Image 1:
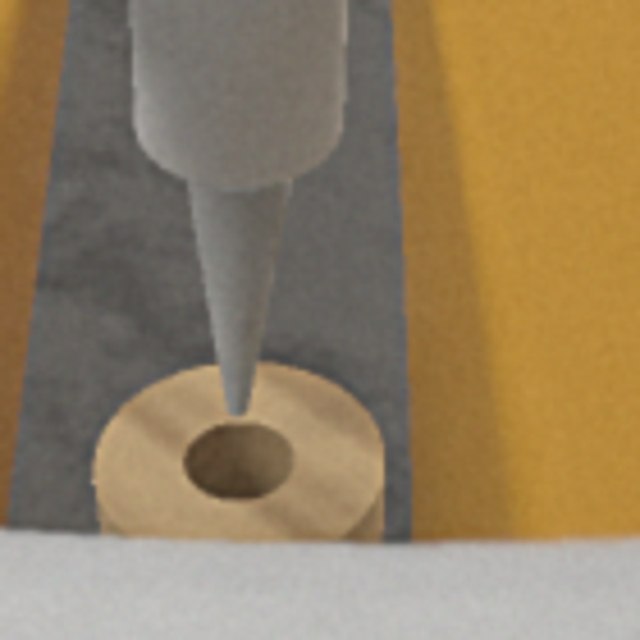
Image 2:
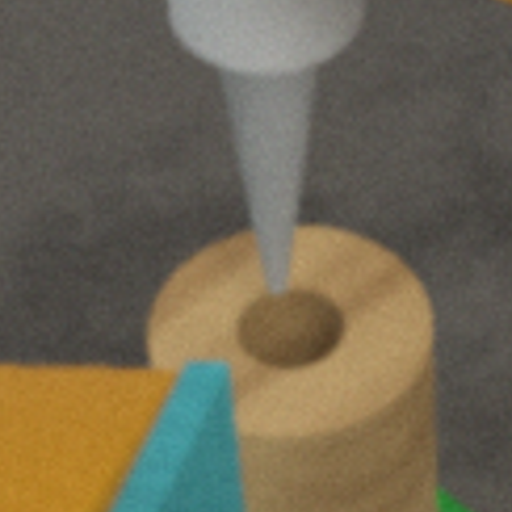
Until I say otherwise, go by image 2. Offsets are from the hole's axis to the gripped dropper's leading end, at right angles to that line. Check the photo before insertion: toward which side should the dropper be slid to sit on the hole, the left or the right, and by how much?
The right, 0.7 mm

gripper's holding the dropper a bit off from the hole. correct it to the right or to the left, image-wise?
to the right

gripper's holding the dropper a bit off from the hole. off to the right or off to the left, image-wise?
to the left

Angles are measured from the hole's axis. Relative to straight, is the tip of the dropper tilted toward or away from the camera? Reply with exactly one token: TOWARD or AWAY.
TOWARD

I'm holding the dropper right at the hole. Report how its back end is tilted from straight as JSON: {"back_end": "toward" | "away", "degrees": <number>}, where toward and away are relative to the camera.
{"back_end": "away", "degrees": 2.0}

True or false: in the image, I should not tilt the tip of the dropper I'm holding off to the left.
True
